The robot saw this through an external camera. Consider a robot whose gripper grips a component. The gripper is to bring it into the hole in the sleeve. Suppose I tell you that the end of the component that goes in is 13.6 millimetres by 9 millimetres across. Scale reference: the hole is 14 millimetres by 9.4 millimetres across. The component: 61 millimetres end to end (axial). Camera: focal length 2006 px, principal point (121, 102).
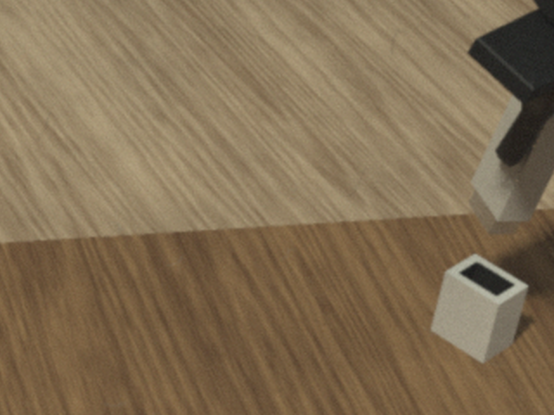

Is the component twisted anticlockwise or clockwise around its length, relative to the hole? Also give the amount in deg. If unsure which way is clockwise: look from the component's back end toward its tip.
Clockwise, 26°

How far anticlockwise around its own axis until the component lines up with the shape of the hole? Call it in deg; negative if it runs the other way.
26

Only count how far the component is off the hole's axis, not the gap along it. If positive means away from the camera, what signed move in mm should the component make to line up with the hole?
-4 mm

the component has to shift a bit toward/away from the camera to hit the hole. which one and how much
toward, 4 mm

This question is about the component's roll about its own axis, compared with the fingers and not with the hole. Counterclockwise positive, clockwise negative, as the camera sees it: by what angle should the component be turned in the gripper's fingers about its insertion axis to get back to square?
26°

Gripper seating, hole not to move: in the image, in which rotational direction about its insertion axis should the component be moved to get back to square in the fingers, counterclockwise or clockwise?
Counterclockwise

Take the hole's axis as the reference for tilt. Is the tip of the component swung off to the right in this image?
No.

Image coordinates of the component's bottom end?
(491, 219)

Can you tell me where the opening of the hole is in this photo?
(486, 278)

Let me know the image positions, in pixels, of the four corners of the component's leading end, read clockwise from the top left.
(468, 204), (493, 205), (513, 234), (488, 234)

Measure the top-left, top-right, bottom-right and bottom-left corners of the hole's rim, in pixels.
(458, 272), (477, 261), (515, 284), (496, 296)

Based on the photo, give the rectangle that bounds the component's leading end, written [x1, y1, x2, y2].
[468, 204, 513, 234]

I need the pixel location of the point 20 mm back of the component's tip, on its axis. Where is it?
(517, 165)

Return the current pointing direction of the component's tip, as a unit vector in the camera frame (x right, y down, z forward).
[-0.27, 0.80, 0.54]

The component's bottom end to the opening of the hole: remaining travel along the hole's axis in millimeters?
18 mm

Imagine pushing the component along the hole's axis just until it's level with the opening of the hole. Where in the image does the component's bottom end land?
(478, 269)

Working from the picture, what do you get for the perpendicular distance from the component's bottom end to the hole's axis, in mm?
5 mm
